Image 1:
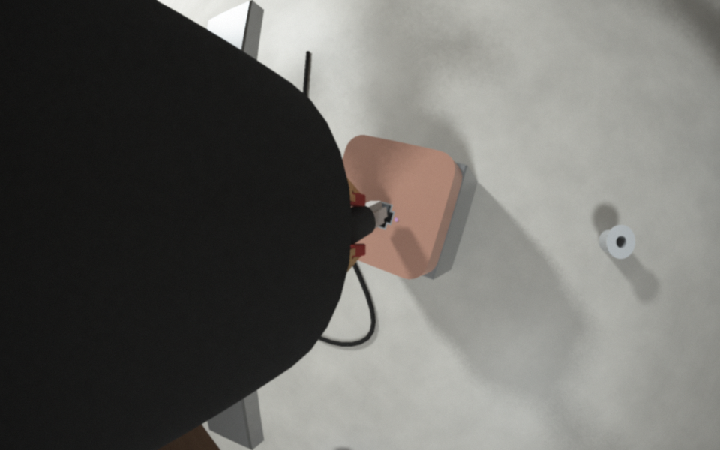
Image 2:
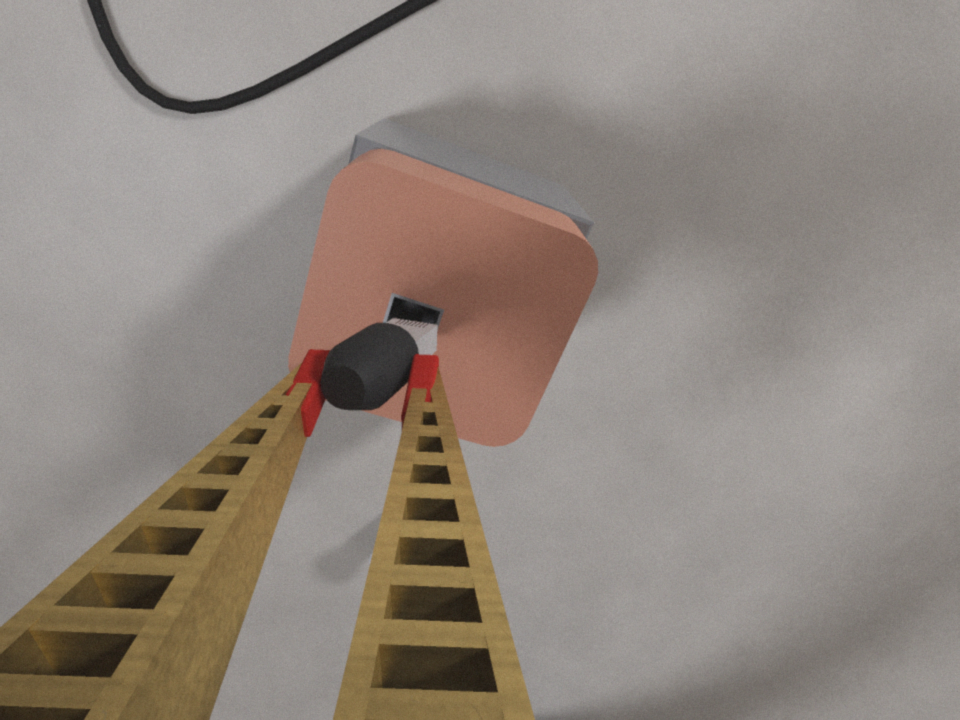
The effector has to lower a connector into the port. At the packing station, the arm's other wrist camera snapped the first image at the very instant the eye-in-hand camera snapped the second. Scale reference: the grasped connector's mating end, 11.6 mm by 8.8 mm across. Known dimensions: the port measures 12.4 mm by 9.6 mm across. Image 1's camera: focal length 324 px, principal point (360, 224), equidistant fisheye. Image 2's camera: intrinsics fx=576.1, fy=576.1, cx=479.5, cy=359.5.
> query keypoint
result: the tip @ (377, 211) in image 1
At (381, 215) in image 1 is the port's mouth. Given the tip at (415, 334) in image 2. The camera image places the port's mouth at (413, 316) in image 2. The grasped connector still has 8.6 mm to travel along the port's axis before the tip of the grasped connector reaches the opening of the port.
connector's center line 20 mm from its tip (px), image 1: (357, 222)
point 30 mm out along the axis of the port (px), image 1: (356, 211)
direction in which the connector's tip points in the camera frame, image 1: [0.51, -0.28, 0.81]
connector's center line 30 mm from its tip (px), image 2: (357, 377)
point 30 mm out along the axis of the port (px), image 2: (401, 370)
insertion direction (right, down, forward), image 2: [-0.02, -0.45, 0.89]
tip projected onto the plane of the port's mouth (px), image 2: (417, 320)
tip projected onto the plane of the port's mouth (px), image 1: (383, 212)
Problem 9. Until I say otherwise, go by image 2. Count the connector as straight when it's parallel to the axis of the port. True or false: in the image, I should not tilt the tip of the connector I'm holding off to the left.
False
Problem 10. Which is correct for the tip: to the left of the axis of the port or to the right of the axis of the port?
right
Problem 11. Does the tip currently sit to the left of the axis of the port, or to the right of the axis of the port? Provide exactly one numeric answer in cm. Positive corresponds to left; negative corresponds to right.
-0.1
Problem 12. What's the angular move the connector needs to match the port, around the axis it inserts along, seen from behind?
17 degrees clockwise
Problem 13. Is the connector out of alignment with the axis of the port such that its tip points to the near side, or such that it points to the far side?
far side
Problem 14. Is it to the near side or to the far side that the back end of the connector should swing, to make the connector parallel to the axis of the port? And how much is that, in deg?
far side, 2 deg
